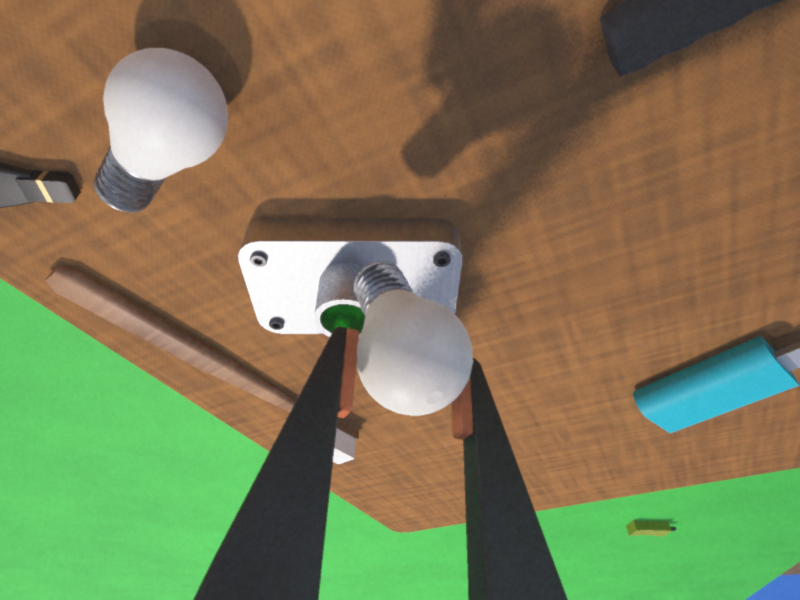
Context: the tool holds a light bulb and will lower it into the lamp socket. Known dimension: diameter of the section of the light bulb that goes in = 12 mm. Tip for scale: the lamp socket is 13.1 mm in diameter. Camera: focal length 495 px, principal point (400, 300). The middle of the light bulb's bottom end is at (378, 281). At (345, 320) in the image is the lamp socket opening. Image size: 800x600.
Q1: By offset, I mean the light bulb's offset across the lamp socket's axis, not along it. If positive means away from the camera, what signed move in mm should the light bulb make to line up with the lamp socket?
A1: +17.1 mm
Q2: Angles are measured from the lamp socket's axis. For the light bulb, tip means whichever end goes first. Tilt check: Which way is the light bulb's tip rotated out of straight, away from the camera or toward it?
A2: The tip is rotated 12.1° away from the camera.
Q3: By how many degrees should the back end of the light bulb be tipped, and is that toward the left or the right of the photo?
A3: 15.9°, toward the left.
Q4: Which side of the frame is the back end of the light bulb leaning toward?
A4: Right
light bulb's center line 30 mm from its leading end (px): (421, 371)
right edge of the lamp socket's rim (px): (370, 322)
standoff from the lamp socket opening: 2.0 mm
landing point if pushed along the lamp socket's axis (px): (378, 275)
